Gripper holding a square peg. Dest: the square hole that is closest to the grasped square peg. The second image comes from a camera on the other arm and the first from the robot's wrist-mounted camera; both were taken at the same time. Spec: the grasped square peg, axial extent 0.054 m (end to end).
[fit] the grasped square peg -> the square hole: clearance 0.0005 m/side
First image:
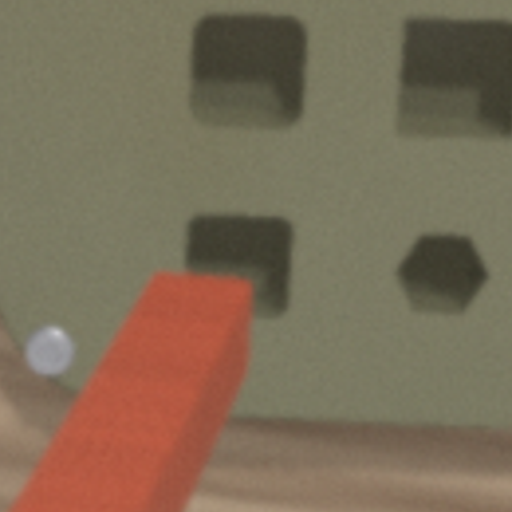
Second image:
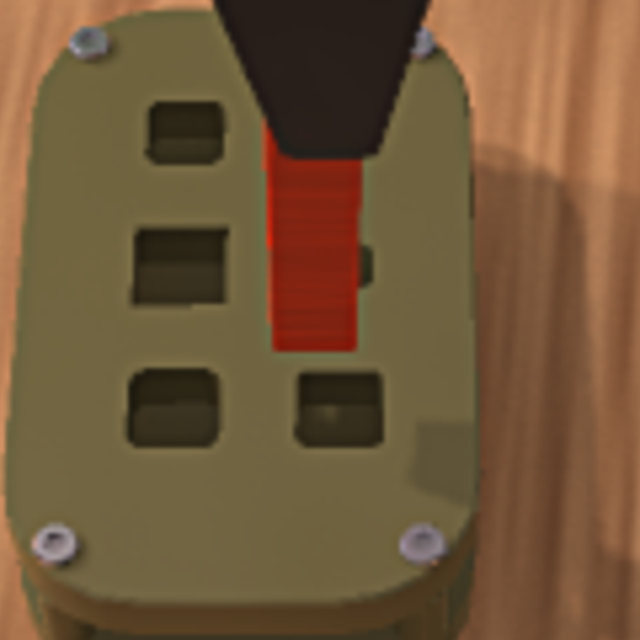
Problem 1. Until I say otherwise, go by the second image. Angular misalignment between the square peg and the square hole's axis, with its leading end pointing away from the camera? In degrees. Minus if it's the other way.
+9
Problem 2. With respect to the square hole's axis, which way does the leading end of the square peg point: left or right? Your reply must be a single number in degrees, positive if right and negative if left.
-1
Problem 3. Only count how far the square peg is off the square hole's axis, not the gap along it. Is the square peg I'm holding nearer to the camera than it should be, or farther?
It's nearer than it should be.
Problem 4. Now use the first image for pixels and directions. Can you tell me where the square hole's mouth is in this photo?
(238, 266)
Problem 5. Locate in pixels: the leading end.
(199, 324)
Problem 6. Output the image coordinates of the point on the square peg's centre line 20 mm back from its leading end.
(144, 429)
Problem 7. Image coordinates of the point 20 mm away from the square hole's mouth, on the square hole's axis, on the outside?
(236, 352)
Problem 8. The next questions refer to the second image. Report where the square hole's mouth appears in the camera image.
(339, 408)
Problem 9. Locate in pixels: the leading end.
(314, 313)
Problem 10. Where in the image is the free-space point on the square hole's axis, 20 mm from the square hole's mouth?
(337, 288)
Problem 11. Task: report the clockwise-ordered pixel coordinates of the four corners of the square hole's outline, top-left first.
(295, 370), (384, 370), (385, 447), (294, 447)
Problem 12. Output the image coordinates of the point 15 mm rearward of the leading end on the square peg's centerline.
(314, 238)
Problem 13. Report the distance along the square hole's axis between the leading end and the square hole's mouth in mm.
20.2 mm
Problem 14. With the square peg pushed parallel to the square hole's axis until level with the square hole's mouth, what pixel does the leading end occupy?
(318, 433)
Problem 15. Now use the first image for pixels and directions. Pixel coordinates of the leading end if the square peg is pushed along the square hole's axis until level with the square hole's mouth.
(204, 240)
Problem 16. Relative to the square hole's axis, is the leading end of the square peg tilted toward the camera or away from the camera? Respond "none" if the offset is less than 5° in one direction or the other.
none
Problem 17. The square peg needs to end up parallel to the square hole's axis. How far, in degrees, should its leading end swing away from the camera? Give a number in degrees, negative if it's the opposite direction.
+1
